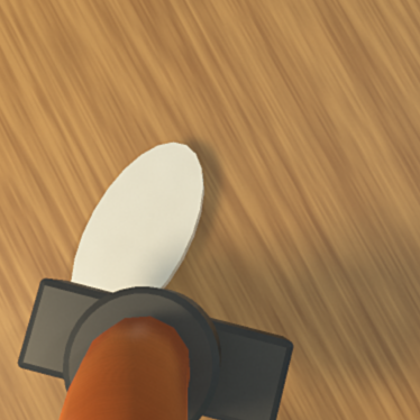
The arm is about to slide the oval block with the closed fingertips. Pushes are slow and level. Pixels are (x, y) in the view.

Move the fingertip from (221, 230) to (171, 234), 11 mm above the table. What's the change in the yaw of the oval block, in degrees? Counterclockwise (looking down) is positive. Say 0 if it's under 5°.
0
